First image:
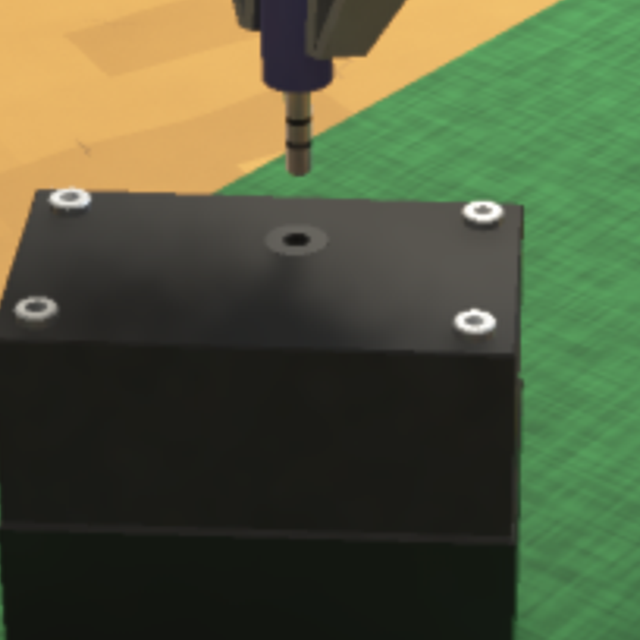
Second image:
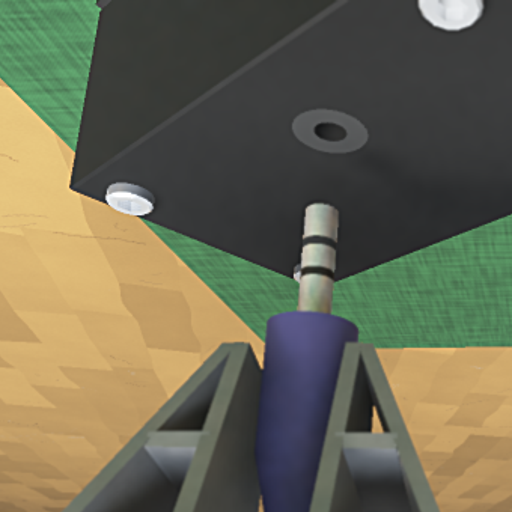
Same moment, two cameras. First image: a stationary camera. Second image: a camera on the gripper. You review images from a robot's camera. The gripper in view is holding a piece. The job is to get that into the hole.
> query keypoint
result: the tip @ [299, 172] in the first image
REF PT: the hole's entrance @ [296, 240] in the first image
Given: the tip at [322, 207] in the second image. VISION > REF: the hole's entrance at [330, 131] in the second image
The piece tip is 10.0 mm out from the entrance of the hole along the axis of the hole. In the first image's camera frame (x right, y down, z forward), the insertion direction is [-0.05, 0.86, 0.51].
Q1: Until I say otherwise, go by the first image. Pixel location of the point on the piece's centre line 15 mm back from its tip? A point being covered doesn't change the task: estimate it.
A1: [297, 70]

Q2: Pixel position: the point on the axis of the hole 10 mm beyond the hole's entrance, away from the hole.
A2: [295, 174]

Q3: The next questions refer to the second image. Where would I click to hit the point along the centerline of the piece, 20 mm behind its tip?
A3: [309, 382]

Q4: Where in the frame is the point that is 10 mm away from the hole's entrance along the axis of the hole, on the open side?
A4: [324, 210]

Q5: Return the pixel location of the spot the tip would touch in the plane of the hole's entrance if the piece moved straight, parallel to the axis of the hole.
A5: [328, 127]

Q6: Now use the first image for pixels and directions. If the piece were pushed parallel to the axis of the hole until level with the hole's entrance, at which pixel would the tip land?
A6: [300, 238]

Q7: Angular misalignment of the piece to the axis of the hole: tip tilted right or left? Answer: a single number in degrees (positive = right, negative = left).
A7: 0

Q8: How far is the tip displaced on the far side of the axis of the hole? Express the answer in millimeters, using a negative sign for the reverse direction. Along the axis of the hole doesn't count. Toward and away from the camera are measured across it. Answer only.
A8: 0.6
